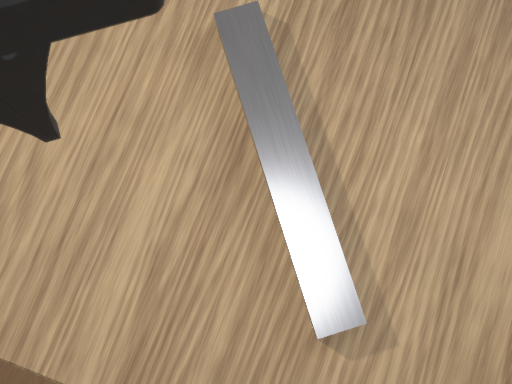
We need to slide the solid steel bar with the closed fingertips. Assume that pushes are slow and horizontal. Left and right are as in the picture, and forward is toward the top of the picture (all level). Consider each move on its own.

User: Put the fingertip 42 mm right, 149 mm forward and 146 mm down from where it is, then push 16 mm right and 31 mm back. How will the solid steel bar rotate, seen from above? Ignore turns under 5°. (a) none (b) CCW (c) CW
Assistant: a

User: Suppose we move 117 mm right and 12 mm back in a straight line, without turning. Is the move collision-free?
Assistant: Yes.

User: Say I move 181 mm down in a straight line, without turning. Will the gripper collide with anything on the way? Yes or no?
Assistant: Yes

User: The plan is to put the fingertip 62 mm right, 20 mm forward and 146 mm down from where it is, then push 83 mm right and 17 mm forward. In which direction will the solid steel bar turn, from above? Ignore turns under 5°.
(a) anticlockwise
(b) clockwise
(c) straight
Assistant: b

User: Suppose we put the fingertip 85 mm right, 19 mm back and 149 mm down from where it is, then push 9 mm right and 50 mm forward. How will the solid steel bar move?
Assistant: It slides along with almost no turn.

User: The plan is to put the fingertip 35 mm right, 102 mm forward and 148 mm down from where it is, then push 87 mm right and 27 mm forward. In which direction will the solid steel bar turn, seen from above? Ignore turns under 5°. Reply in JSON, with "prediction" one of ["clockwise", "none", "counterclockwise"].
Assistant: {"prediction": "clockwise"}

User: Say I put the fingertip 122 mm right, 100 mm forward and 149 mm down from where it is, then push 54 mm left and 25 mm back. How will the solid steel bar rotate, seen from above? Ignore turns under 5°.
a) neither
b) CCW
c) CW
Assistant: b

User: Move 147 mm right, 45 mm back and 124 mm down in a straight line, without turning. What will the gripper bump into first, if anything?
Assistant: Nothing

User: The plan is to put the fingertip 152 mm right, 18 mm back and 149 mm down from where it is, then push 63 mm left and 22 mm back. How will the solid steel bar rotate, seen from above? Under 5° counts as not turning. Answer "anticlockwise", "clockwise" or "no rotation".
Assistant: clockwise

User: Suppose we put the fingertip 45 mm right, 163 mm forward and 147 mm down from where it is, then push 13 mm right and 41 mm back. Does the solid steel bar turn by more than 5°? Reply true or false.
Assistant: false

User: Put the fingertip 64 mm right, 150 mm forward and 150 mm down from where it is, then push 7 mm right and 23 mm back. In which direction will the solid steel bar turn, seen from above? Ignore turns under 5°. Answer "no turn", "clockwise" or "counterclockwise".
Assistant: no turn

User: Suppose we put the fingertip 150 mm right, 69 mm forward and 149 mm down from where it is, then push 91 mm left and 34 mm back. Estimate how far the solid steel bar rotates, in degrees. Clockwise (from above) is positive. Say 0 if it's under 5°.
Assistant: -29

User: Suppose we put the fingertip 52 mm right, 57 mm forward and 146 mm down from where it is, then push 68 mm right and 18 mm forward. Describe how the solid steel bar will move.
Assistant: It slides, and turns clockwise by about 25° (seen from above).

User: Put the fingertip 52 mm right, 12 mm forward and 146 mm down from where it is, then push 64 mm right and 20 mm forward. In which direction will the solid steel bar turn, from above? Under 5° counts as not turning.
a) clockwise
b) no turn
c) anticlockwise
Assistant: a

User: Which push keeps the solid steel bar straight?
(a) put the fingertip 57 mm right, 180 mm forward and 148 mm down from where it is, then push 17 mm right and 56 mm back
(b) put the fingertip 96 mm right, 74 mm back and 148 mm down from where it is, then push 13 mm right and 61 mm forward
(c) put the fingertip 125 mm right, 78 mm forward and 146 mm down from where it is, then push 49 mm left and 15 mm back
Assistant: (a)
